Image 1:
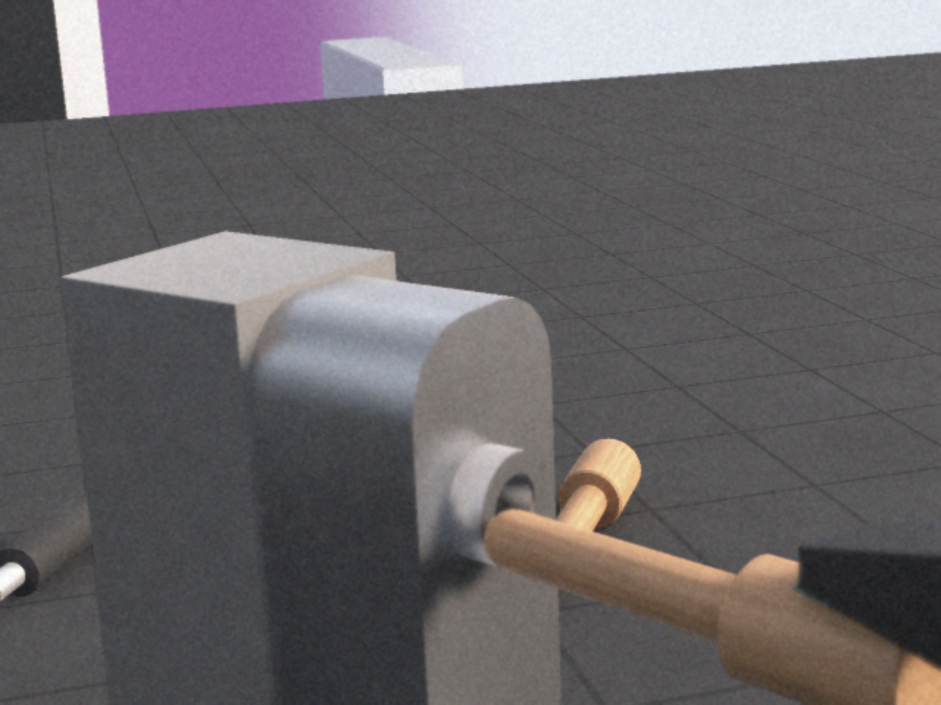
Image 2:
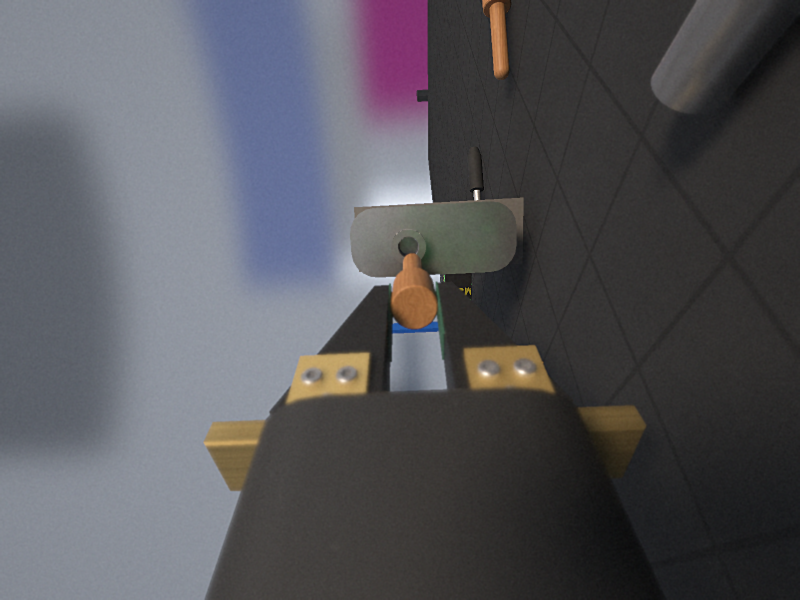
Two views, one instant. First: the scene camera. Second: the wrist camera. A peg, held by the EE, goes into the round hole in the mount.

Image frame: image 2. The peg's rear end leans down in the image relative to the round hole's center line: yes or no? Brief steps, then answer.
Leading end at [412, 260]
50 mm back along its center line: [413, 295]
If it were straight, that would be at [412, 279]
The difference has a component of 16.7 px down in the image
At about 2.88 px/mm, that's 16.7 / 2.88 = 5.8 mm
Its rear end leans asin(5.8 / 50) = 7° that way, so its leading end points up in the image
Answer: Yes

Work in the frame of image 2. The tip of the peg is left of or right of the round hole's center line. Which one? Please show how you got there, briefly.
Leading end at [412, 260], round hole at [408, 247]
Gap along the axis ≈ 0.2 mm
Pushed straight in, it lands at [412, 260]
Its miss has a component of 3.7 px right
Scale that way ≈ 2.18 px/mm
Offset = 3.7 / 2.18 = 1.7 mm
Answer: Right

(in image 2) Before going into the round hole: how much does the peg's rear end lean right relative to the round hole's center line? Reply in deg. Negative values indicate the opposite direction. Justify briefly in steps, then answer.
Leading end at [412, 260]
50 mm back along its center line: [413, 295]
If it were straight, that would be at [412, 279]
The difference has a component of 1.4 px right
At about 2.94 px/mm, that's 1.4 / 2.94 = 0.5 mm
Its rear end leans asin(0.5 / 50) = 1° that way, so its leading end points left
Answer: 1

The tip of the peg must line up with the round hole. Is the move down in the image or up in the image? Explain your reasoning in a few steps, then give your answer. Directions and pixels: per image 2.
Leading end at [412, 260], round hole at [408, 247]
Gap along the axis ≈ 0.2 mm
Pushed straight in, it lands at [412, 260]
Its miss has a component of 12.9 px down in the image
Scale that way ≈ 2.18 px/mm
Offset = 12.9 / 2.18 = 5.9 mm
Answer: Up
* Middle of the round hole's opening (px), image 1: [515, 508]
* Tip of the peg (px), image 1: [491, 533]
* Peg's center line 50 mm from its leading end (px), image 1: [825, 640]
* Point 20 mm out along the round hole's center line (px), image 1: [644, 538]
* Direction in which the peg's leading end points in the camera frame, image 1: [-0.74, -0.16, 0.65]
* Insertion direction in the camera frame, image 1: [-0.81, -0.13, 0.57]
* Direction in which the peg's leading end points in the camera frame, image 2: [0.02, -0.33, 0.94]
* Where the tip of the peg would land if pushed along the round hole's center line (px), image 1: [490, 533]

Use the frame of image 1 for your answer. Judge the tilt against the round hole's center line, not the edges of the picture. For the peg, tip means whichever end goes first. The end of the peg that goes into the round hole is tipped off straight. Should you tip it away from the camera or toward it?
toward

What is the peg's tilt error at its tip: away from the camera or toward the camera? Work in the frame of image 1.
The tip is off by 6° away from the camera.

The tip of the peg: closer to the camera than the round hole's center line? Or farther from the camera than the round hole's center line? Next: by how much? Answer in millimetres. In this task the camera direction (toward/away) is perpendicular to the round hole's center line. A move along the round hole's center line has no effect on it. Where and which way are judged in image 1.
Closer, 4.7 mm

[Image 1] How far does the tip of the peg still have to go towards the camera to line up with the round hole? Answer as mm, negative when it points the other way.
-4.7
